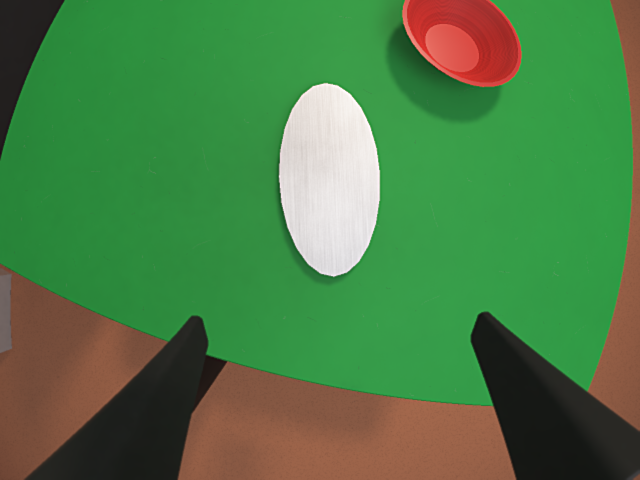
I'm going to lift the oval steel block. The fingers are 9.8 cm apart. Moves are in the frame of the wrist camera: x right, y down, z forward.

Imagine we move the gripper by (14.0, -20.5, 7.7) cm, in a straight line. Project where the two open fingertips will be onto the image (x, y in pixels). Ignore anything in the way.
(452, 8) and (551, 36)

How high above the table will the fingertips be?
5.0 cm

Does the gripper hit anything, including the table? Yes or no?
No
